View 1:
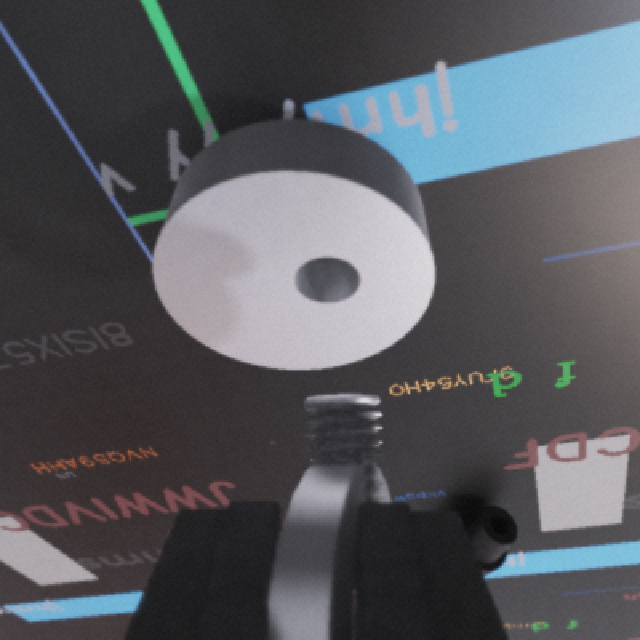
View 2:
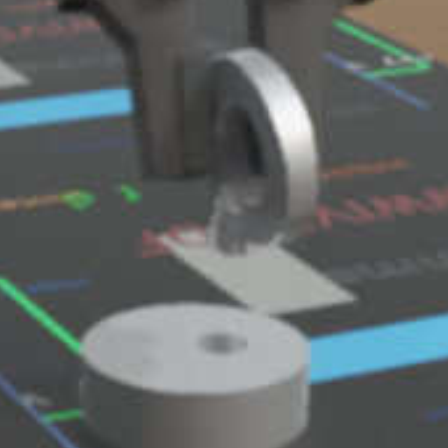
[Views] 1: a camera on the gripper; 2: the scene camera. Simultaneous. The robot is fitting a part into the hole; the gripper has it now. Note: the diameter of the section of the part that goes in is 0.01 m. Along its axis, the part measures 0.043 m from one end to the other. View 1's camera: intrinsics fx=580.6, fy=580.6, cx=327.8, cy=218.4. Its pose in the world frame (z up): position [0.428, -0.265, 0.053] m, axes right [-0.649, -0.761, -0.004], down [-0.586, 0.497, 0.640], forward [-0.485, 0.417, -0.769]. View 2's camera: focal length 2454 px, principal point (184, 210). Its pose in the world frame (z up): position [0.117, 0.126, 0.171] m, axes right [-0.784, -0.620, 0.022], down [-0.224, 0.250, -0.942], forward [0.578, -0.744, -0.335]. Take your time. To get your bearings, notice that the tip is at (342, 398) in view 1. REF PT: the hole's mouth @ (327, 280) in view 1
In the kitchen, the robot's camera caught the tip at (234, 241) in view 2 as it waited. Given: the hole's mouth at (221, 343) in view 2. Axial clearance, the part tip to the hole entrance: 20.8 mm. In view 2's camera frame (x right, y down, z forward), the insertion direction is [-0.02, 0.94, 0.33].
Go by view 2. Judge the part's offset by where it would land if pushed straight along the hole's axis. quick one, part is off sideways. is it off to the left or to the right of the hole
to the right
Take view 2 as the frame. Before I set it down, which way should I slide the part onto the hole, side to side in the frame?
Left
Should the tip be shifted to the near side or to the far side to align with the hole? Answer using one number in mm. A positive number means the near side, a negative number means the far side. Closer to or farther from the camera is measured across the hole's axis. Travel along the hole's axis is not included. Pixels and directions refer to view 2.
0.5
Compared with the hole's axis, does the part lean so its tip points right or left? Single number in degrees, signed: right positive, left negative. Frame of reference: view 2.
-7
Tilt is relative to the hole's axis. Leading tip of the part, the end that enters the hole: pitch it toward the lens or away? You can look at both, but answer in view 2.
Toward the lens
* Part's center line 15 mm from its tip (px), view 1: (345, 531)
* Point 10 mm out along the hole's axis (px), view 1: (327, 331)
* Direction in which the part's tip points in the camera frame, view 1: [-0.02, -0.92, 0.38]
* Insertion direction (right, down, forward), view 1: [0.00, -0.64, 0.77]
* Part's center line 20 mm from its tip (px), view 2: (250, 168)
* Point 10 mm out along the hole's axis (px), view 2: (222, 294)
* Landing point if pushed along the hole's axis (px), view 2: (231, 342)
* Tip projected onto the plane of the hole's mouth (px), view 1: (340, 280)
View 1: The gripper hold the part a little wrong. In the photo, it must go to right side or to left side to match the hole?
Left side
